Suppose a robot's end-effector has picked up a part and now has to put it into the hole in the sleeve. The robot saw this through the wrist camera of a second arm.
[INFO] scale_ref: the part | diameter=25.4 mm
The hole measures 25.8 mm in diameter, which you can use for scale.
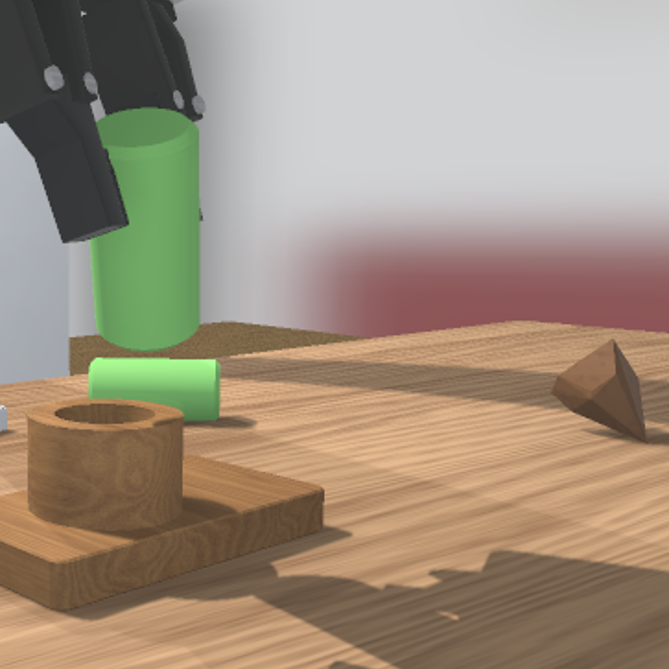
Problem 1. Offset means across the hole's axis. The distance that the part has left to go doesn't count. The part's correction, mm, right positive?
-11 mm
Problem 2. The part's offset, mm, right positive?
11 mm
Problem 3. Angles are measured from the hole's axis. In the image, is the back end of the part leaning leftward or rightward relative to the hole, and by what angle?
Leftward, 3°
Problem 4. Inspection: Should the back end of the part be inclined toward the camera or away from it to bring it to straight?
The back end should be inclined 26° away from the camera.
